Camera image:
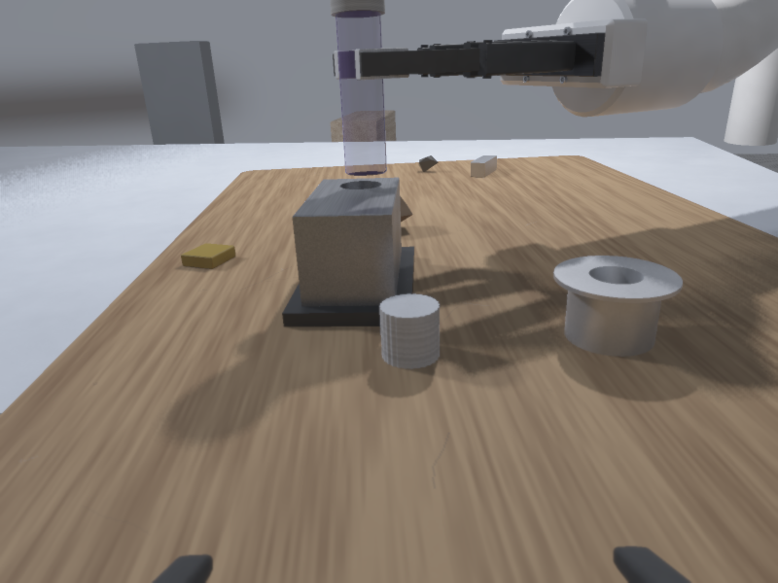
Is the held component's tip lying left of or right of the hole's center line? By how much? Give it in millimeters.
right, 3.4 mm
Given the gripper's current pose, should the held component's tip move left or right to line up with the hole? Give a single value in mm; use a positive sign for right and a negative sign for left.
-3.4
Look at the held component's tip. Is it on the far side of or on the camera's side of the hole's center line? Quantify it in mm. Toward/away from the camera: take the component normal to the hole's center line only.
Can't tell exactly from this view: somewhere between 12.0 mm to the camera's side and 0.0 mm. I'd look again from closer, or from another side.
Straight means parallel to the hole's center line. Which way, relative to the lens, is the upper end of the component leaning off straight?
Away from the lens
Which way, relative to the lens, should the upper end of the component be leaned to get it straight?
Toward the lens
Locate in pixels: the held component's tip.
(366, 173)
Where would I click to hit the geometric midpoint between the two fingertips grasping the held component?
(346, 65)
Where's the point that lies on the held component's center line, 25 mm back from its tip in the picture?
(363, 125)
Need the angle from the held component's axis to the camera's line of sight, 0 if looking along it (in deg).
83 degrees
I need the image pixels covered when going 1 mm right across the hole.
1.8
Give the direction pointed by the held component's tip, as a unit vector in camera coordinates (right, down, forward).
[0.04, 0.95, 0.32]
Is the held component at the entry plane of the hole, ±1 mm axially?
no
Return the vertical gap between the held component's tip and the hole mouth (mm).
7.7 mm
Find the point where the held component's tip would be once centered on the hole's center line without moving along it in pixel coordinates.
(360, 171)
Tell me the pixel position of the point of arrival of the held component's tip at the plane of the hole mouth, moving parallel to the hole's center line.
(367, 187)
